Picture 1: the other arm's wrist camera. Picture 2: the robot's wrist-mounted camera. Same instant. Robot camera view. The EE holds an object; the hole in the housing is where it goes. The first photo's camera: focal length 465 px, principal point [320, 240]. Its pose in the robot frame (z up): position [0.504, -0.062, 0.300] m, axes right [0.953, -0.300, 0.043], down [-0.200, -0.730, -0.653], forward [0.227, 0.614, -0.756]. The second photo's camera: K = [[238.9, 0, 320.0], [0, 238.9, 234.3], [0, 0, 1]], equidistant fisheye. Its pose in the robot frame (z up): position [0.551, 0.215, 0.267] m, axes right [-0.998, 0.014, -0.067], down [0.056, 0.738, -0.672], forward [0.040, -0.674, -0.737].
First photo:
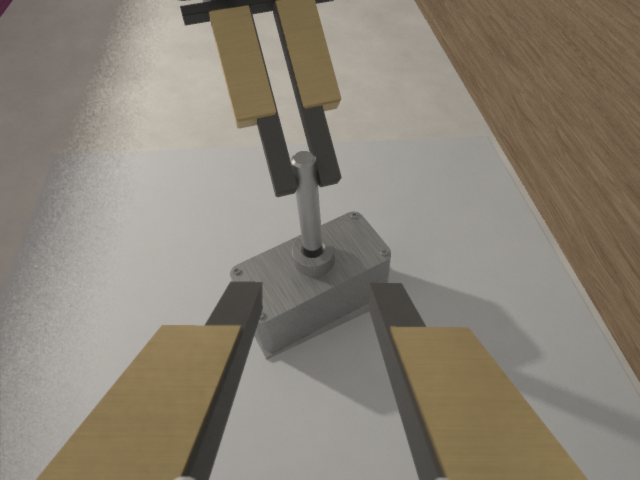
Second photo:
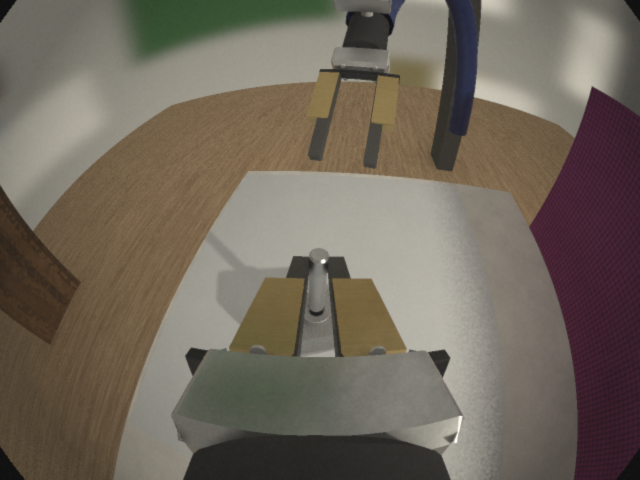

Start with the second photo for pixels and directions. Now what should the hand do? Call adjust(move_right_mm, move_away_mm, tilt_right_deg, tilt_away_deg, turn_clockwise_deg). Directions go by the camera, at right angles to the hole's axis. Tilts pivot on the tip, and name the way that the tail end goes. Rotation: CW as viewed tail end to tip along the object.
adjust(0.0, -0.1, 1, 0, 0)
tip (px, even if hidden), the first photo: [312, 243]
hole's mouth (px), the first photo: [313, 248]
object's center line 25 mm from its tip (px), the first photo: [309, 218]
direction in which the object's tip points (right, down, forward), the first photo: [0.05, 0.61, 0.79]
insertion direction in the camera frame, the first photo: [0.06, 0.61, 0.79]
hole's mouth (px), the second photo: [316, 308]
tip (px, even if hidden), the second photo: [316, 306]
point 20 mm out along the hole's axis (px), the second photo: [316, 298]
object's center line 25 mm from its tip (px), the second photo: [317, 292]
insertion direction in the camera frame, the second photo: [-0.05, 0.69, 0.72]
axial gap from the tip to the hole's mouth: 5.6 mm
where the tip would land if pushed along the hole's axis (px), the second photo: [316, 308]
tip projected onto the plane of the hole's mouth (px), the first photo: [313, 248]
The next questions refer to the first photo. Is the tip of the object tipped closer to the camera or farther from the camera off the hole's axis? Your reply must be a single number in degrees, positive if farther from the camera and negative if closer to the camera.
0
